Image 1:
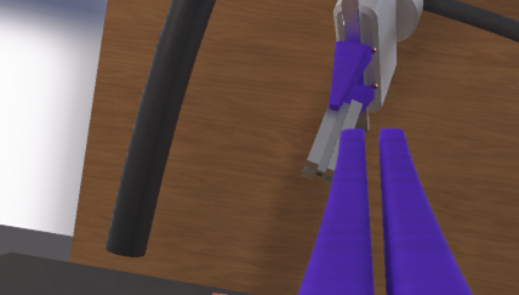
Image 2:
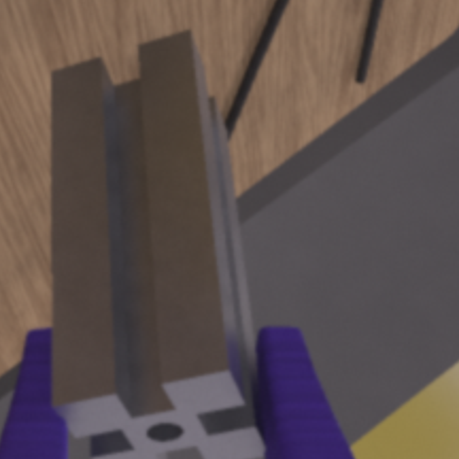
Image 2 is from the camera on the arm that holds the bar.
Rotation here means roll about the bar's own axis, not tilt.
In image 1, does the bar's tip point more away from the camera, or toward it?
Toward
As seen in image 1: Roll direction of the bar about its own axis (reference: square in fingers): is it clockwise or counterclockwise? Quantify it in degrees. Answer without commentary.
Clockwise, 20 degrees
